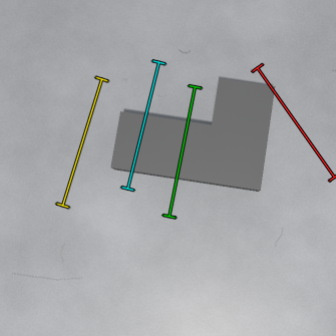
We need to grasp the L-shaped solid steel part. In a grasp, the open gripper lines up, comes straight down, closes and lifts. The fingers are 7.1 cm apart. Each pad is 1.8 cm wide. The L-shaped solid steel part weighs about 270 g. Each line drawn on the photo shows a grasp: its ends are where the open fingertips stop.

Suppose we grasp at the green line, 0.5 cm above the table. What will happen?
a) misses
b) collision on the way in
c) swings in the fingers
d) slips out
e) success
e
